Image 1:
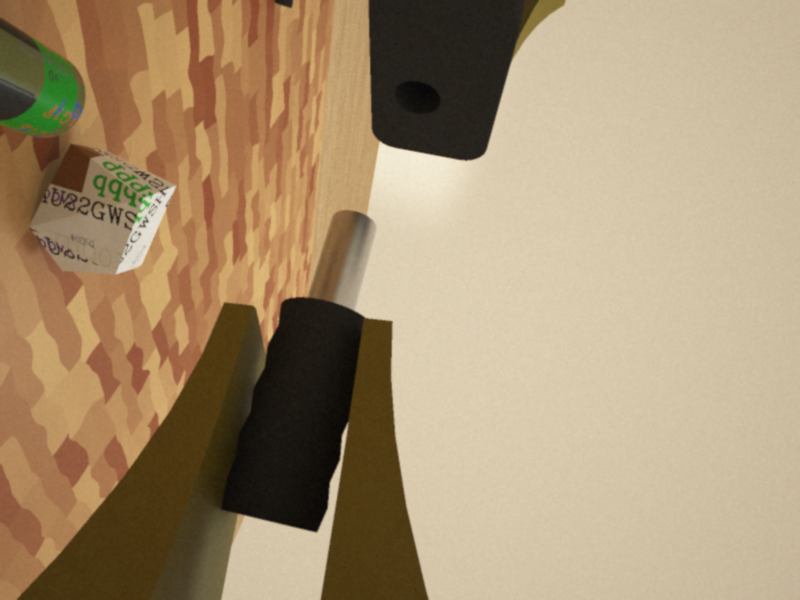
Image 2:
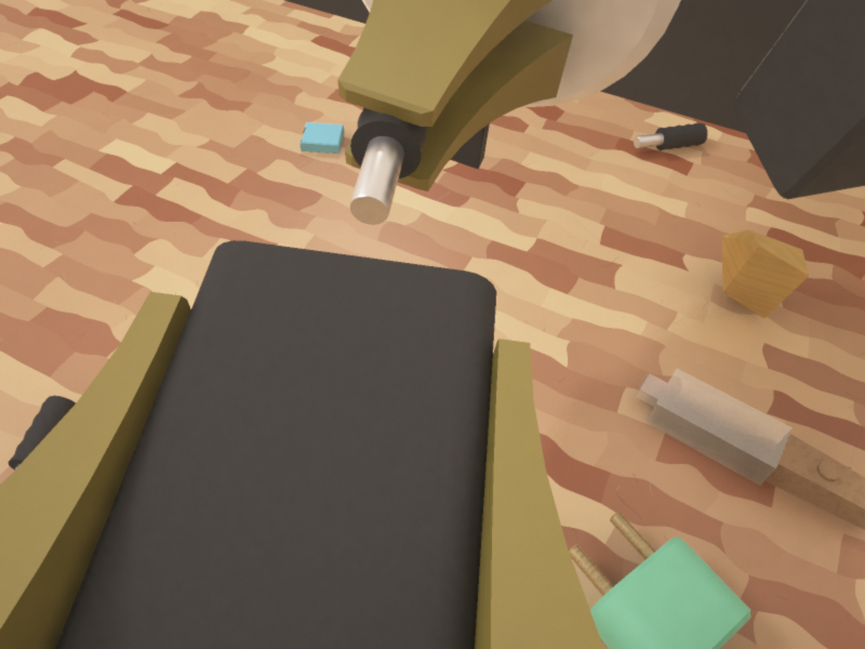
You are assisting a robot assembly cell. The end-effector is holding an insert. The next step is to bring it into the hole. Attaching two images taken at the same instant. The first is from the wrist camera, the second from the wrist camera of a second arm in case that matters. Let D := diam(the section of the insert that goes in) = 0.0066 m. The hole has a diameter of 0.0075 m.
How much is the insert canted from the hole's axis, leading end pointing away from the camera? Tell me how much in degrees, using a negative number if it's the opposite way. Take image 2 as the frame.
-0.8
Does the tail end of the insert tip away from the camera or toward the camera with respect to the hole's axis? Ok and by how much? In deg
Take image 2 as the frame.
away, 0.8°
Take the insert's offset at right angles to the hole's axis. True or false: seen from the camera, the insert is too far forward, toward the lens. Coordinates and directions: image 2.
False
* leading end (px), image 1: (354,222)
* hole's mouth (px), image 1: (417,98)
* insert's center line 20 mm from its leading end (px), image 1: (317,353)
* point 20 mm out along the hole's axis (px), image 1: (391,207)
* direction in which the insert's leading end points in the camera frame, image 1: [0.22, -0.90, 0.39]
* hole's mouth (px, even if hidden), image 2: (334,313)
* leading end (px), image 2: (369,210)
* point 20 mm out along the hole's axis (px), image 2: (359,208)
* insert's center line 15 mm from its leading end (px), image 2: (385,151)
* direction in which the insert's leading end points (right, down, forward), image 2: [-0.14, 0.80, -0.59]
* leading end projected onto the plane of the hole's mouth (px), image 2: (341,332)
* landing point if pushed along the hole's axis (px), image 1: (389,89)
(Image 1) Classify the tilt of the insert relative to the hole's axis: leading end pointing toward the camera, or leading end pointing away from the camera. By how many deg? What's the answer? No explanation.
away, 1.8°
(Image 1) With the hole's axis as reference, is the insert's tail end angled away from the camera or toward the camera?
toward
